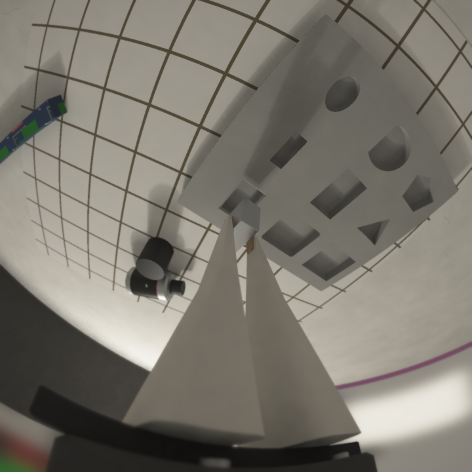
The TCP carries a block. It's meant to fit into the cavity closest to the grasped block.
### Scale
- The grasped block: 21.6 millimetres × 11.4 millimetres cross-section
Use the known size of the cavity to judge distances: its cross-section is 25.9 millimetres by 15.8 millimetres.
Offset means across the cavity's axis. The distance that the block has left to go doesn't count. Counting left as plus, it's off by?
-2 mm
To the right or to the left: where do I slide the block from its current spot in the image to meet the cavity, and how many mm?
To the left, 2 mm
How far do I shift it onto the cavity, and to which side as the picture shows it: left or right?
2 mm to the left
